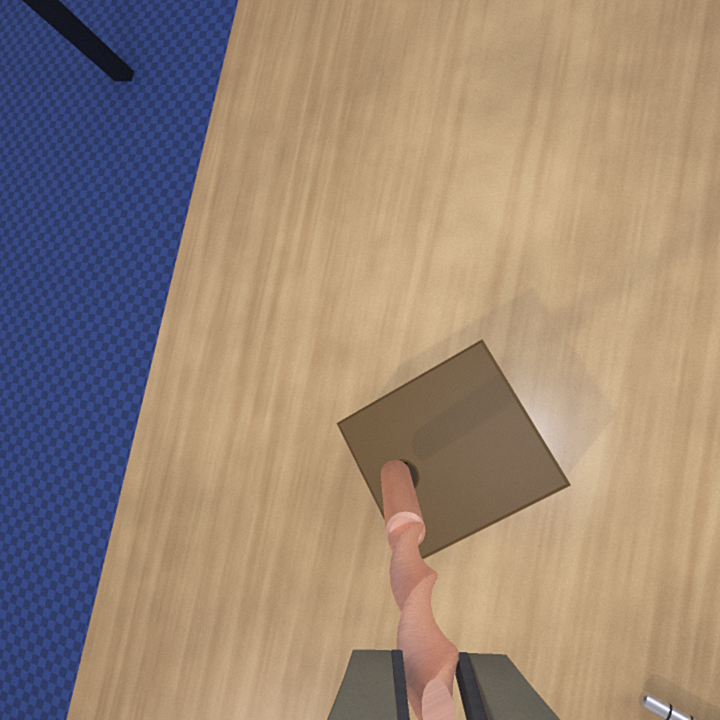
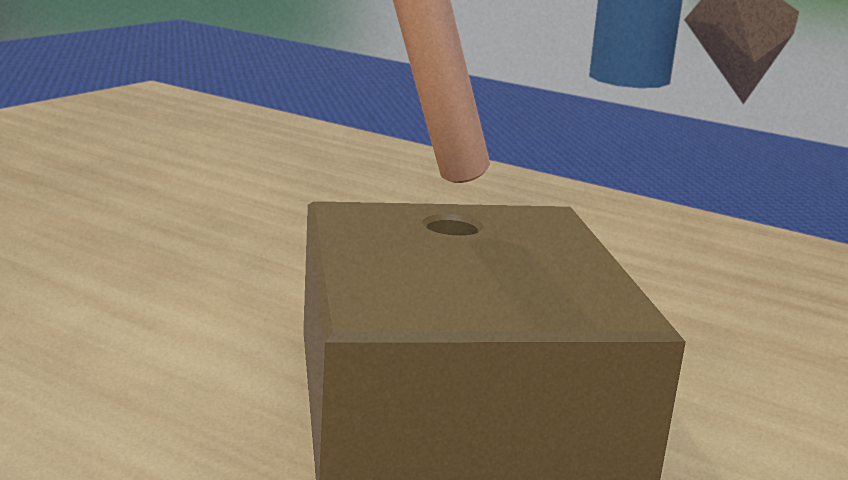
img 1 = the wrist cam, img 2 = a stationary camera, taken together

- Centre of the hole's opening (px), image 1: (402, 476)
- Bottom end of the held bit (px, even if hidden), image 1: (395, 473)
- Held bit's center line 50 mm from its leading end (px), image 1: (404, 524)
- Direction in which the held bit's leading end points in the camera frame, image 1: [0.01, -0.09, 1.00]
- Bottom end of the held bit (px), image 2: (466, 172)
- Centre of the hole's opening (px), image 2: (452, 224)
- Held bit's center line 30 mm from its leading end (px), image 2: (433, 47)
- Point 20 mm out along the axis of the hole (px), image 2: (460, 138)
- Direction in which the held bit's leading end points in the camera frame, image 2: [0.24, 0.83, 0.51]
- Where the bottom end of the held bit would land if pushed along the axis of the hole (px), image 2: (461, 225)
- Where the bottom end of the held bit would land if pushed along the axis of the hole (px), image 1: (402, 471)
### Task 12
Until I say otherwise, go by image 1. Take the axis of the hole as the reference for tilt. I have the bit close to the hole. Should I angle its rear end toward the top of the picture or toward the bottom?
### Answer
Top
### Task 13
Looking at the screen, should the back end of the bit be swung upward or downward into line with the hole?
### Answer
upward
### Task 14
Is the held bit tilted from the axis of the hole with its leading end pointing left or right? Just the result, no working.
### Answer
Left
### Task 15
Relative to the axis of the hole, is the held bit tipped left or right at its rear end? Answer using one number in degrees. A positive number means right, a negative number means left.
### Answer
+16
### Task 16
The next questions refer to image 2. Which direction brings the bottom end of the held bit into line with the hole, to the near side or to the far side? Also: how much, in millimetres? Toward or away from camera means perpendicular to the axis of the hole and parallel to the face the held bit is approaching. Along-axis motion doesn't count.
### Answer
Far side, 0.5 mm
